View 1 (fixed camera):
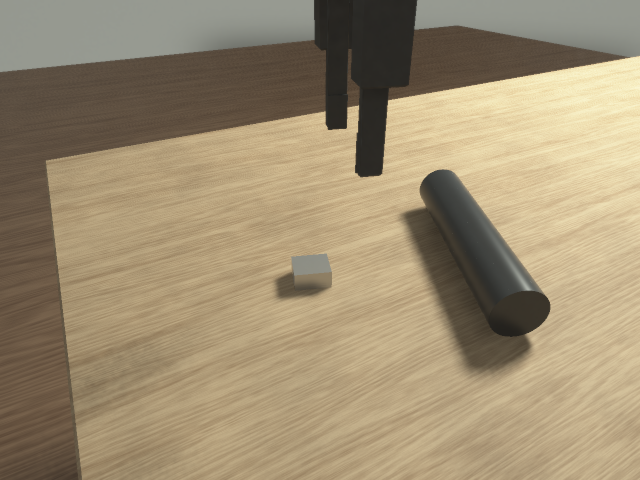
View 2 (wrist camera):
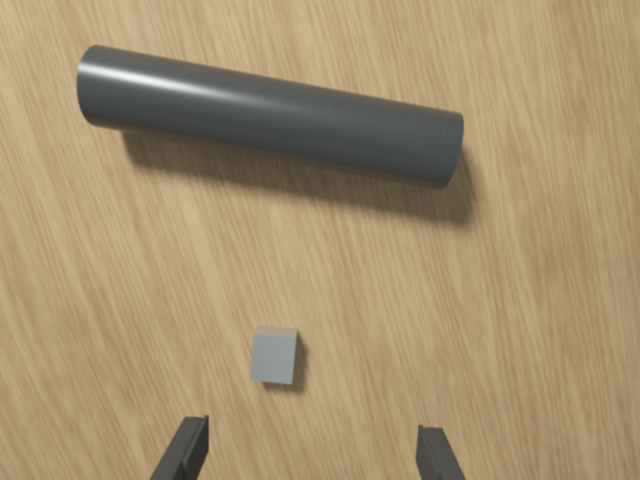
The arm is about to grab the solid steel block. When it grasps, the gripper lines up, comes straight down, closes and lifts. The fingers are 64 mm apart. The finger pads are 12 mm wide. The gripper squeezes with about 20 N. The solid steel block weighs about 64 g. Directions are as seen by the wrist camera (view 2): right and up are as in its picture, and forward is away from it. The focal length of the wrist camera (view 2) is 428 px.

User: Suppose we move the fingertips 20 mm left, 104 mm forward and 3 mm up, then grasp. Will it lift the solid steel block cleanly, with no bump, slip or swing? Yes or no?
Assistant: Yes
